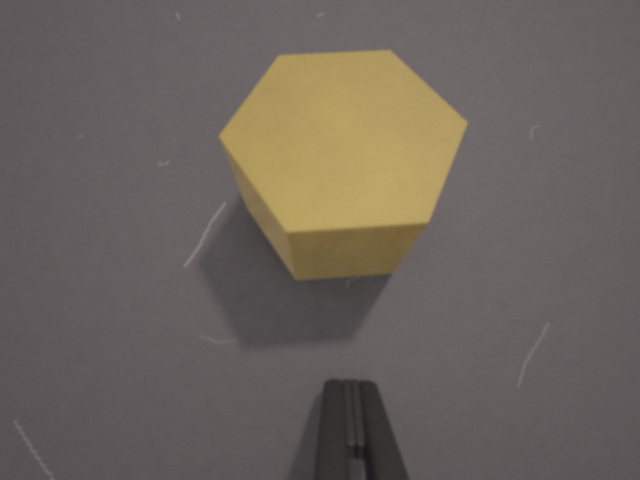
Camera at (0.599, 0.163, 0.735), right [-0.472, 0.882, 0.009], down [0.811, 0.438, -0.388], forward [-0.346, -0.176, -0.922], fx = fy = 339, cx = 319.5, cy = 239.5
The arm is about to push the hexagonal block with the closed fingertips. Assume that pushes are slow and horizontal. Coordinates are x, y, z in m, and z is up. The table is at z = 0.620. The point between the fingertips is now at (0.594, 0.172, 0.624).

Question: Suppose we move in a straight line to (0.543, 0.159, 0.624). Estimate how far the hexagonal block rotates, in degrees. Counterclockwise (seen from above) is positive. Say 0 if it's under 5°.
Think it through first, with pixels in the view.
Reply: The push goes from (349, 385) to (381, 228).
In the view, it goes mostly up.
The center of mass is at (340, 172). Projected to the push's height, it's at (337, 197).
The push's line passes right of the center of mass.
Pushing up, right of the center of mass, turns it counterclockwise.
Answer: 14
